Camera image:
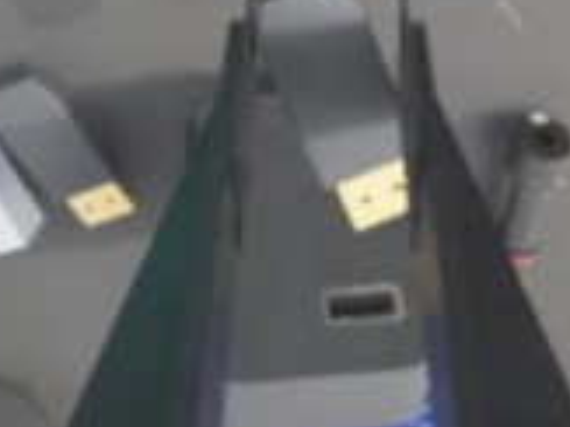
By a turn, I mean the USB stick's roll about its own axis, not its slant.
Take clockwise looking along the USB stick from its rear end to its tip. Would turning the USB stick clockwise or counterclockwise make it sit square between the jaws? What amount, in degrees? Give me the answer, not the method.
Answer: clockwise, 12 deg

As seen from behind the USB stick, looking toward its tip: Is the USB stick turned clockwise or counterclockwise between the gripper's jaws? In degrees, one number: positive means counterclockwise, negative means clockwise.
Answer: 12

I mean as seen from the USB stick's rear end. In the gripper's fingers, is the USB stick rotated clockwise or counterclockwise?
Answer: counterclockwise
